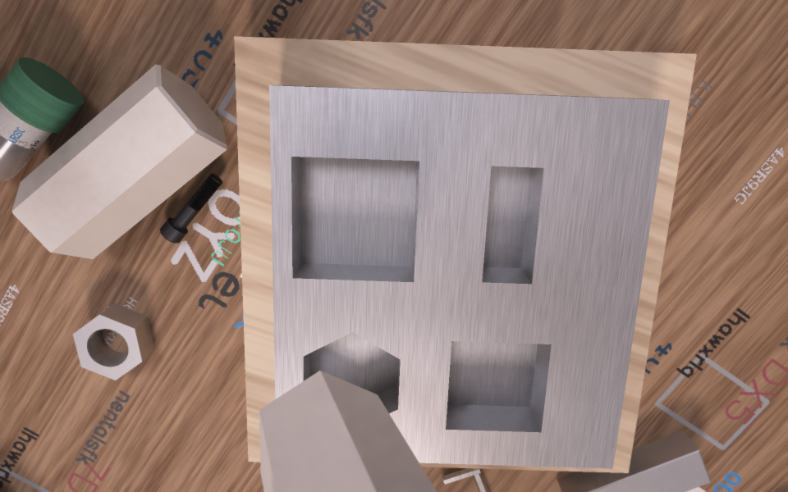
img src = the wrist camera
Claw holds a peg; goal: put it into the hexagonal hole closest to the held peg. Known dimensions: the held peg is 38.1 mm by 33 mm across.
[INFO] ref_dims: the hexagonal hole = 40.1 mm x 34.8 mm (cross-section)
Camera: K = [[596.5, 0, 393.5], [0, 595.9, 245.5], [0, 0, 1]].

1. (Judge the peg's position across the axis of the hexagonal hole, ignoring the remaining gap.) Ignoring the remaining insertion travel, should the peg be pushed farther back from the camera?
Yes.

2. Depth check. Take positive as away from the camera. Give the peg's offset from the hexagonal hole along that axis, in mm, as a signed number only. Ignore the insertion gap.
-10.0

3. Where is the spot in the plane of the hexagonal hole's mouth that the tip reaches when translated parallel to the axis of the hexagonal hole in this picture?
(335, 355)

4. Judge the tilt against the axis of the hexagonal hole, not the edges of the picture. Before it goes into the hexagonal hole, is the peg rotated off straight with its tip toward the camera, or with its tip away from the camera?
It's rotated with its tip away from the camera.

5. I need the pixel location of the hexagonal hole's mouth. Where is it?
(351, 383)

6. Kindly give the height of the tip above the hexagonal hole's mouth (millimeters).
47.9 mm

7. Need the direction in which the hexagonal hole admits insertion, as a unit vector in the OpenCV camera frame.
[0.00, -0.27, 0.96]

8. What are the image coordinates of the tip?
(319, 430)

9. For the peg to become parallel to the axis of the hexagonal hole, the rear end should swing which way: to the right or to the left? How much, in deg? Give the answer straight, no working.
Left, 18 degrees

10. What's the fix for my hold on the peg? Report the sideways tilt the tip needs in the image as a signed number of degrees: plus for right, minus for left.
18°

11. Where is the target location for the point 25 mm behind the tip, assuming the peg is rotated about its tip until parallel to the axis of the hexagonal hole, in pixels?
(306, 489)

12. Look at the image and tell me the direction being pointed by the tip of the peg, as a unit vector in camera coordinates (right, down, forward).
[-0.31, -0.24, 0.92]

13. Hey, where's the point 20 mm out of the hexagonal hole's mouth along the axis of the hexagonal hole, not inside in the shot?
(347, 412)

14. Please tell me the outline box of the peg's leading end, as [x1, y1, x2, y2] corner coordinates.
[263, 375, 372, 483]

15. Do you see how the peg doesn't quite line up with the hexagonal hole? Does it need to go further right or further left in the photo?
It needs to go further right.

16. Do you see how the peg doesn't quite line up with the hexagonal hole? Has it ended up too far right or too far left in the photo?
It's ended up too far left.
